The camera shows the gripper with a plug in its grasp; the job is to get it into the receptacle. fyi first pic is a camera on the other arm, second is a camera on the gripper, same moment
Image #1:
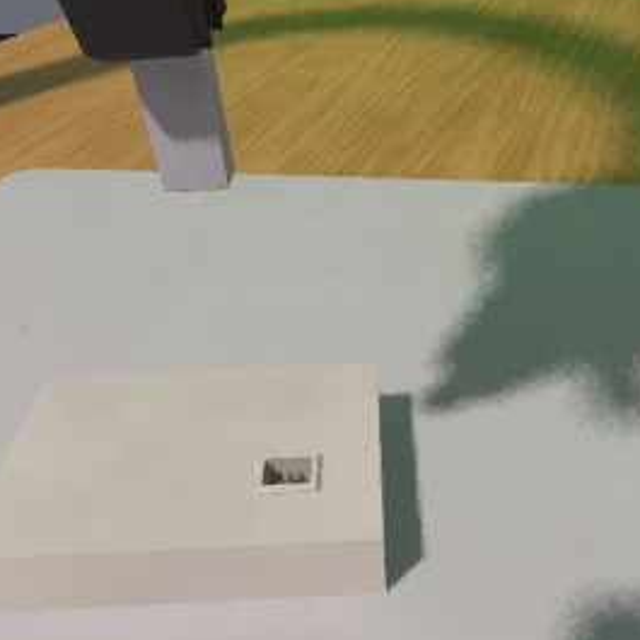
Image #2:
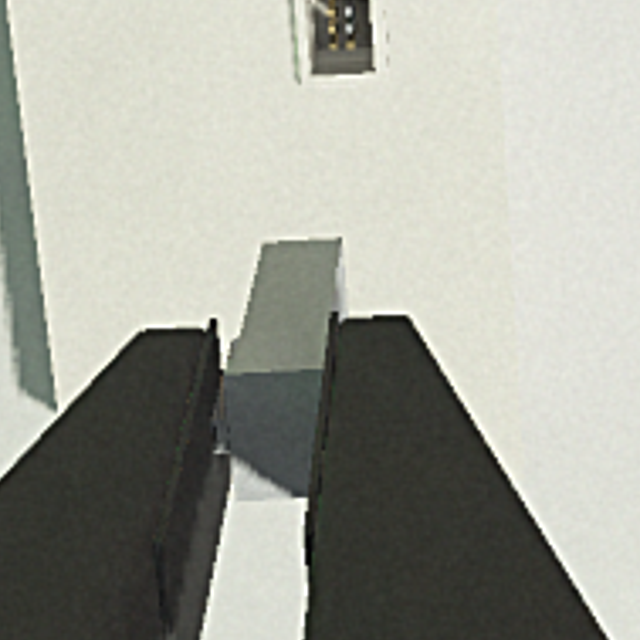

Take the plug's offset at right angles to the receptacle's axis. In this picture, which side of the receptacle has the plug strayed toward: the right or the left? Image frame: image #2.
It has strayed toward the right.
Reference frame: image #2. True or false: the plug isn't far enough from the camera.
False
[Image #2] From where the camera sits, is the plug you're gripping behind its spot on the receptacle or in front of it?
Behind
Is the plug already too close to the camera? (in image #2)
No
